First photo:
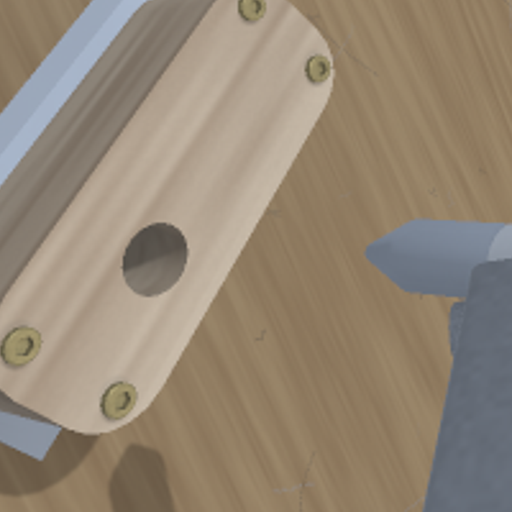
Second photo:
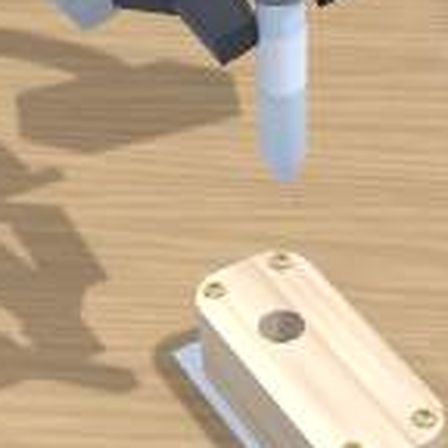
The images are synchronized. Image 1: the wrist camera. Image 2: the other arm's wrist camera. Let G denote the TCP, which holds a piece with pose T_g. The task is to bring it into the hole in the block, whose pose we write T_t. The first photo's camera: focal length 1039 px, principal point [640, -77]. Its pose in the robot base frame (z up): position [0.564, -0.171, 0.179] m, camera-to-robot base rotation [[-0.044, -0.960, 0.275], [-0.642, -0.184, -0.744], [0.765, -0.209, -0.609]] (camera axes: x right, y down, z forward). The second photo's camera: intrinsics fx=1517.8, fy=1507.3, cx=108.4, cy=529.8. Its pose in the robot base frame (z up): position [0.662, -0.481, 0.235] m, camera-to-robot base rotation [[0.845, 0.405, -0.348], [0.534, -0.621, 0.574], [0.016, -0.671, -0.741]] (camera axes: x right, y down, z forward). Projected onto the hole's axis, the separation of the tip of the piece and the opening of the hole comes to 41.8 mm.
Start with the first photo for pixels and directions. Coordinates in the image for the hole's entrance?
[155, 259]
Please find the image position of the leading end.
[371, 251]
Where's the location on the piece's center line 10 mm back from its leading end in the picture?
[429, 256]
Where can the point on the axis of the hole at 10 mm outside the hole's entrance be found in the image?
[198, 263]
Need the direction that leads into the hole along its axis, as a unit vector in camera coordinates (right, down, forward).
[-0.84, 0.11, 0.53]
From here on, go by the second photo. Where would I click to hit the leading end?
[284, 182]
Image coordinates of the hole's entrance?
[281, 326]
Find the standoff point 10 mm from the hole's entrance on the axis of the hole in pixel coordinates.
[280, 292]
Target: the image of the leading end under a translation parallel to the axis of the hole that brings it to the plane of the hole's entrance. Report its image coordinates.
[289, 337]
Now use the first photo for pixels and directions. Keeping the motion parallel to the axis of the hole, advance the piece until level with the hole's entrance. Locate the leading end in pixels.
[172, 236]
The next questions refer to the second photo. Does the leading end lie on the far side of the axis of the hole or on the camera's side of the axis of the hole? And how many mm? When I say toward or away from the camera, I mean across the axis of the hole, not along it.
3.5 mm to the camera's side
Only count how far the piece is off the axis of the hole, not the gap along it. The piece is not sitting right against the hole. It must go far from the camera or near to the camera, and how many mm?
Far from the camera, by 3.5 mm.
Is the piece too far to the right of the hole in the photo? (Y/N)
Y
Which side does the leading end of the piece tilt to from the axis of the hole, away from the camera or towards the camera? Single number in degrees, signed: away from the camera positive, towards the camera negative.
0
